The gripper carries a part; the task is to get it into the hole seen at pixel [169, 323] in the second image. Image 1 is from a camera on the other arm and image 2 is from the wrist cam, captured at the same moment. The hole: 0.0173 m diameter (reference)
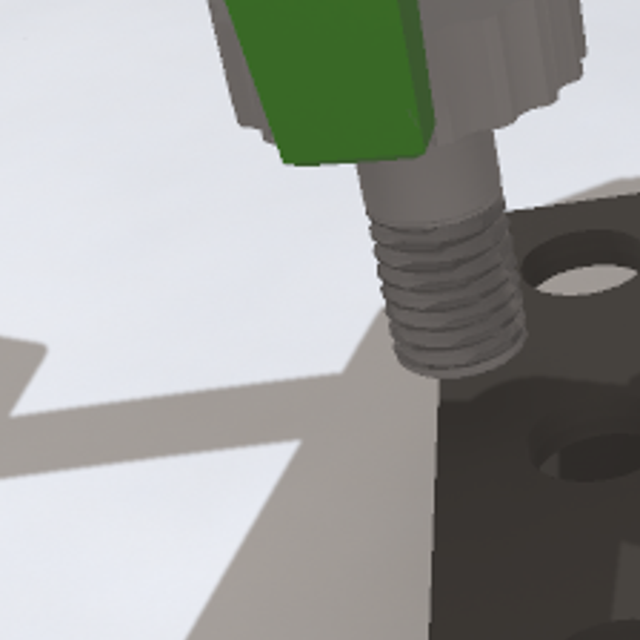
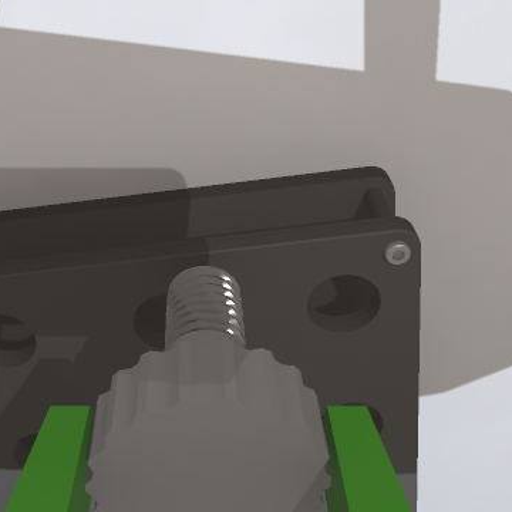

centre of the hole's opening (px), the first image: [599, 436]
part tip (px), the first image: [462, 345]
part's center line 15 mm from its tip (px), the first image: [440, 232]
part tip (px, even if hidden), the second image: [203, 293]
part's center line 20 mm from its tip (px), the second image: [205, 362]
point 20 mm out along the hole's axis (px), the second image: [164, 387]
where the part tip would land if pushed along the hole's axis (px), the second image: [203, 269]
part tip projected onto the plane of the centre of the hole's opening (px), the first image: [474, 404]
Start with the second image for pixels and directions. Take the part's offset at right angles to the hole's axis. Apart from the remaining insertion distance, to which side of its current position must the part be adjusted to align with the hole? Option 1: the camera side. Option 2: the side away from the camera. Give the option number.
2
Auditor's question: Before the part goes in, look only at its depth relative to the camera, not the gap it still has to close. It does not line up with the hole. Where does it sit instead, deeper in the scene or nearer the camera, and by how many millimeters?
Nearer the camera, 16 mm
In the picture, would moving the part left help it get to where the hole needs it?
Yes
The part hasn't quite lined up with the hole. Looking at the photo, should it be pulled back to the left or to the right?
It should be pulled back to the left.
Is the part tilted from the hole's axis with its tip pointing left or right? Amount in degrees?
left, 1°
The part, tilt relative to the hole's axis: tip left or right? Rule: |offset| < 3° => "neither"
neither
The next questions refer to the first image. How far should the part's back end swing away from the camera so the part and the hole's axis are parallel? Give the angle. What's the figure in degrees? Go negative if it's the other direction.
-1
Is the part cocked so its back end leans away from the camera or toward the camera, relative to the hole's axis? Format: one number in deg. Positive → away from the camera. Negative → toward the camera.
+1
